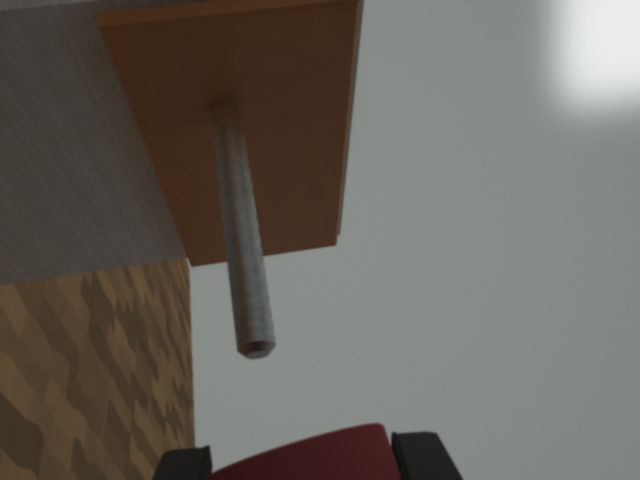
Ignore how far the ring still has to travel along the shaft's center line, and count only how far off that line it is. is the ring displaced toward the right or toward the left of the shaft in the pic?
toward the right
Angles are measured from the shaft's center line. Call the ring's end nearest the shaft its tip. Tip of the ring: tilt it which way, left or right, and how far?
6° to the right
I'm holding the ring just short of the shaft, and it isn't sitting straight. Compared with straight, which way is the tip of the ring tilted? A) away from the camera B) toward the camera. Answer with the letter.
B
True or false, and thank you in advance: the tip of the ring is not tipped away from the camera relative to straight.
True
